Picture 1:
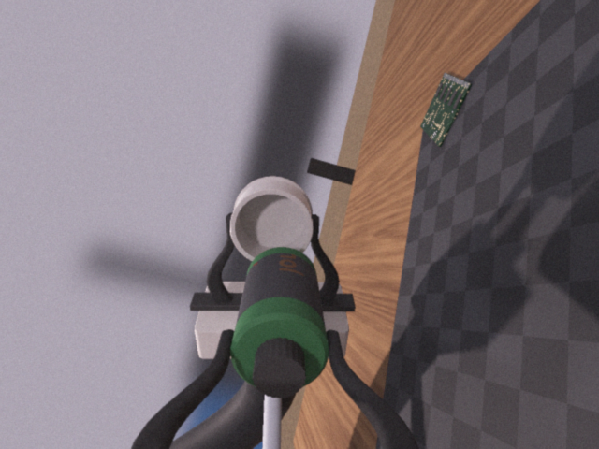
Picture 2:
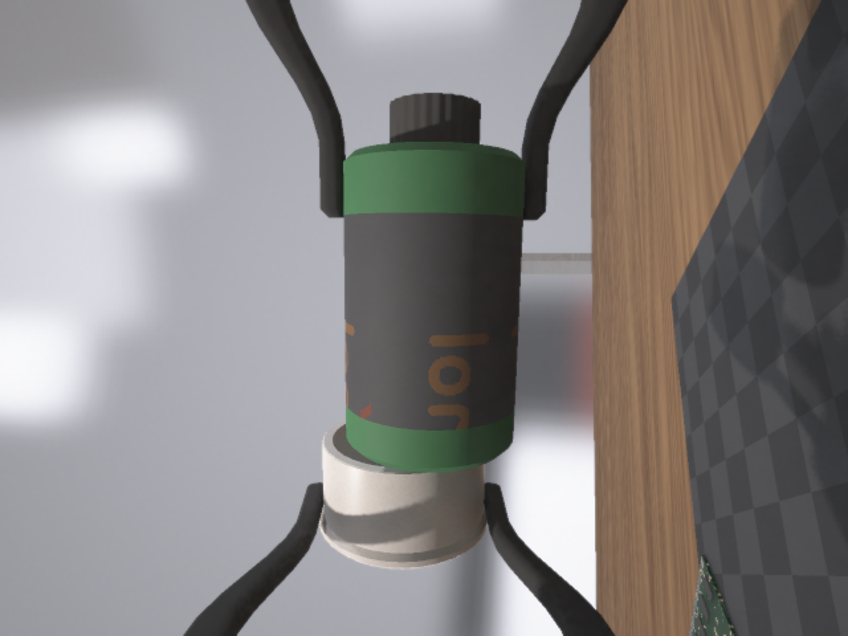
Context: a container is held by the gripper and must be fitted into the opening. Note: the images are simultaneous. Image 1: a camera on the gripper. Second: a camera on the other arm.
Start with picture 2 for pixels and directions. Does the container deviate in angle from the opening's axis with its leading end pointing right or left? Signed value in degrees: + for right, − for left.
0
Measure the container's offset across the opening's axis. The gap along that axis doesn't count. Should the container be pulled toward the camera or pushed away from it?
pushed
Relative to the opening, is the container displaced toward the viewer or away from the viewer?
Toward the viewer
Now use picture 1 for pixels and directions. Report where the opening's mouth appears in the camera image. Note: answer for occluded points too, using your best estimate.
[271, 229]
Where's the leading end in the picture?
[282, 277]
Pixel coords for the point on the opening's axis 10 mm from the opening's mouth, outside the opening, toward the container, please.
[270, 235]
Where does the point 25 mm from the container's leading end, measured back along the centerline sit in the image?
[281, 298]
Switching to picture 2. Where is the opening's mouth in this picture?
[404, 435]
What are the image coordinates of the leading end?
[429, 437]
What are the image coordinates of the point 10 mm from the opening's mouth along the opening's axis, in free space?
[404, 406]
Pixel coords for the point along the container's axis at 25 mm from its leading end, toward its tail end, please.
[431, 346]
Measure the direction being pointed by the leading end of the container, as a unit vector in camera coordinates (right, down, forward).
[-0.01, 0.99, 0.16]
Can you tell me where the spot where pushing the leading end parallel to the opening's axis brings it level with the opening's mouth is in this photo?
[429, 476]
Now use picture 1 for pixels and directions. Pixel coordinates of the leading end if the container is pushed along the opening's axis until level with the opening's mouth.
[282, 269]
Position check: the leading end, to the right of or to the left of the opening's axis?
Right
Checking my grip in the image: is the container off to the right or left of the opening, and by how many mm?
Right, 9 mm
